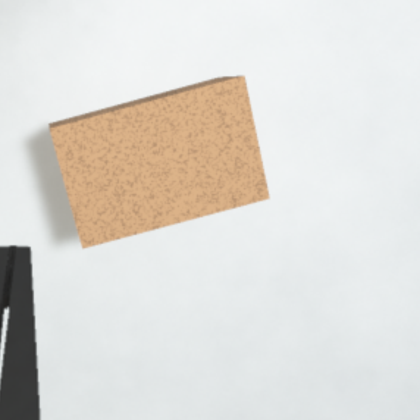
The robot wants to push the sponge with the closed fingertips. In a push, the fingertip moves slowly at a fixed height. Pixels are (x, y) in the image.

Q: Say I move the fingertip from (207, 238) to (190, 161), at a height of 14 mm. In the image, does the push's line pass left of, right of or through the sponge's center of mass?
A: Right of it

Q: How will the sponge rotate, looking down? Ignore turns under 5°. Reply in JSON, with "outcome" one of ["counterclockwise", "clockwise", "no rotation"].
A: {"outcome": "counterclockwise"}
